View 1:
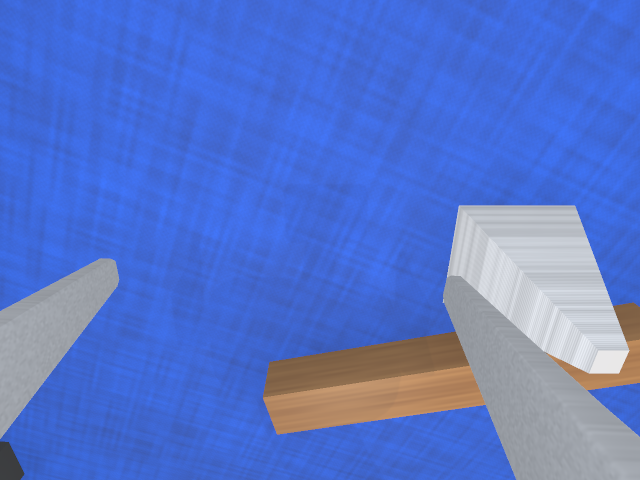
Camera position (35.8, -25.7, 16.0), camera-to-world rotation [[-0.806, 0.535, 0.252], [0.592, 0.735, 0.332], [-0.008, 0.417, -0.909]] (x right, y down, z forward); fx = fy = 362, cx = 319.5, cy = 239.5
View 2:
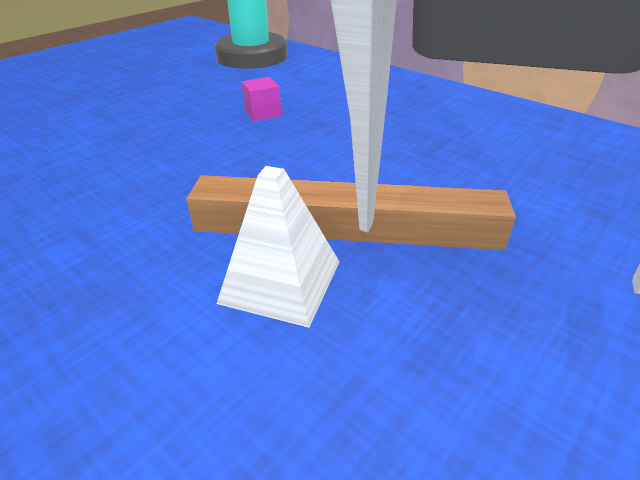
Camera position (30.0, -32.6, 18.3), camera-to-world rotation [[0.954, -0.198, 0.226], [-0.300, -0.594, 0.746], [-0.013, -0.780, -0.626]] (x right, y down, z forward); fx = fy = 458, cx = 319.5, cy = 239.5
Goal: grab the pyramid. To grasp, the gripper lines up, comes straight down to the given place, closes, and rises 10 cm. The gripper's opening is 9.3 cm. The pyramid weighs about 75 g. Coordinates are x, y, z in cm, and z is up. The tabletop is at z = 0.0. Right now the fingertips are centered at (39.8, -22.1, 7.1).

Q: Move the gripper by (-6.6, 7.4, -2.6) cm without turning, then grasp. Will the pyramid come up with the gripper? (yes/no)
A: yes

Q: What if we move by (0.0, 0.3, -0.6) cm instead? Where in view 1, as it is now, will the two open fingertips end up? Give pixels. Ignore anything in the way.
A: (135, 267) and (443, 282)

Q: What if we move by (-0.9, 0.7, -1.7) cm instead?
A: (180, 246) and (463, 261)

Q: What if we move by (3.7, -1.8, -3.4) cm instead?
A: (61, 243) and (307, 255)

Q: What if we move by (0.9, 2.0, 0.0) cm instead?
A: (149, 332) and (450, 346)
